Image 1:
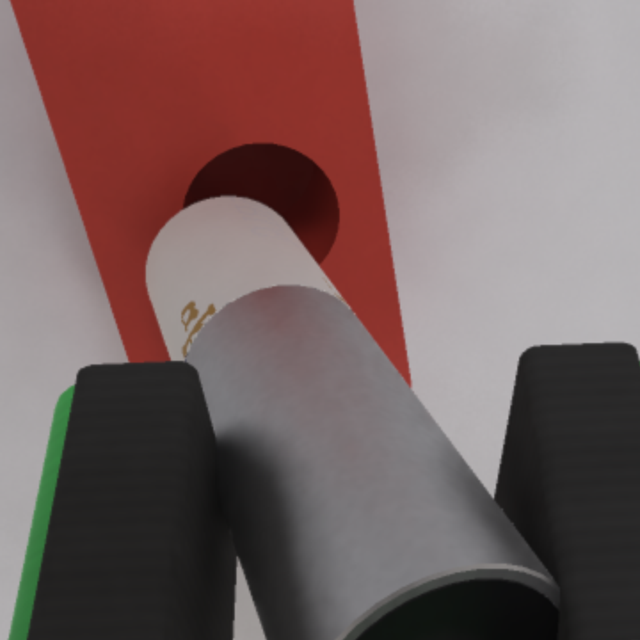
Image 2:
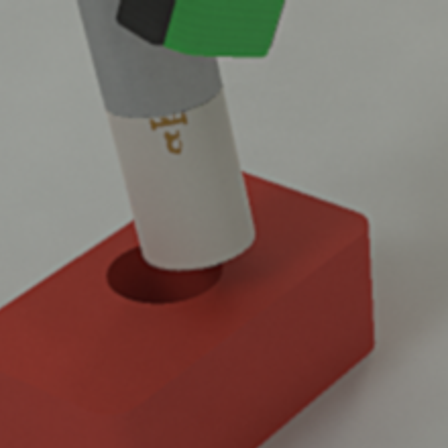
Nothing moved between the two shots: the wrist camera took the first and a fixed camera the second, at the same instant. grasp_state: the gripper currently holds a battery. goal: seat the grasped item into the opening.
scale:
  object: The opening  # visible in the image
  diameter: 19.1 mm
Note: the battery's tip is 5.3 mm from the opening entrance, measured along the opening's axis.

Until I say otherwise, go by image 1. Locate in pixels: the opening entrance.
(262, 219)
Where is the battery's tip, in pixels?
(224, 269)
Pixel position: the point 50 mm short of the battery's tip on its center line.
(364, 534)
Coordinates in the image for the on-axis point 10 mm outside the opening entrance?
(269, 251)
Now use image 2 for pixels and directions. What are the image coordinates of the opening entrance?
(164, 271)
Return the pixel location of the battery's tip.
(199, 245)
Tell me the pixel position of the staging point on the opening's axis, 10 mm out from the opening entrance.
(156, 218)
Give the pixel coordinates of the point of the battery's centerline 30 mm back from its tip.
(156, 63)
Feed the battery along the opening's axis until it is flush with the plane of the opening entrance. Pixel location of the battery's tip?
(203, 273)
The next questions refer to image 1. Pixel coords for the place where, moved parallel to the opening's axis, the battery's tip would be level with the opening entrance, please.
(222, 252)
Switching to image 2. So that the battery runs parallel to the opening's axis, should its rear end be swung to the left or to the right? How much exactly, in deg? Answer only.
right, 6 degrees
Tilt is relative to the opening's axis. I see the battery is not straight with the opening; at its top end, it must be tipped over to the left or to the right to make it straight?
It must be tipped to the right.
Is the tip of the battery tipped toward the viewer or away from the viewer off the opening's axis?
toward
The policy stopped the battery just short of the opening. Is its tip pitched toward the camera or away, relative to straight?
Its tip is pitched toward the camera.
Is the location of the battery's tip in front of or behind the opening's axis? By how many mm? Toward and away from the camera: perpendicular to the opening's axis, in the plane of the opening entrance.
in front, 1.7 mm
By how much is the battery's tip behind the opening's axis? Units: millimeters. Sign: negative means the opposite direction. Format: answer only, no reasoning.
-1.7
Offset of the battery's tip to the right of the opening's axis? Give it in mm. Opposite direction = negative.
6.2
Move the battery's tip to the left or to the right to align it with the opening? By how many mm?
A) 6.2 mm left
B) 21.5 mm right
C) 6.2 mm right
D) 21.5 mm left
A
